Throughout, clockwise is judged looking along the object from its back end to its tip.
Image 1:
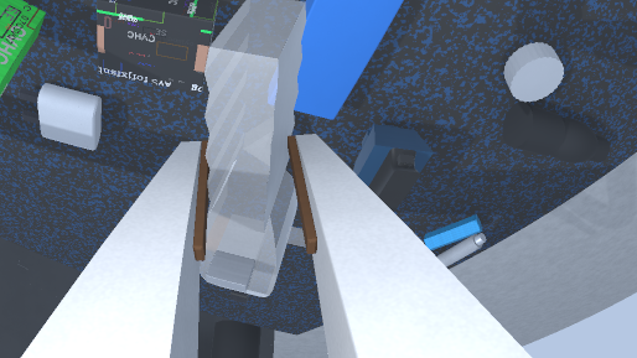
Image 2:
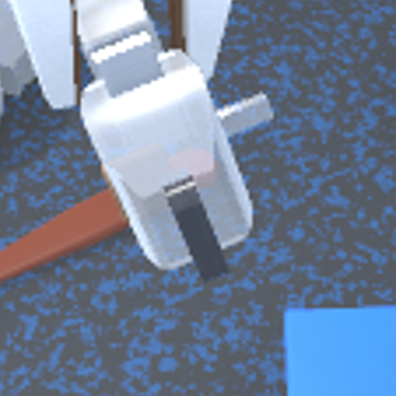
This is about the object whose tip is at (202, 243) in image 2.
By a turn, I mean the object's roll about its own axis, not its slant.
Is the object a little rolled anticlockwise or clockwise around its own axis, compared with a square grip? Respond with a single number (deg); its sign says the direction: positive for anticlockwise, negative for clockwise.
-18
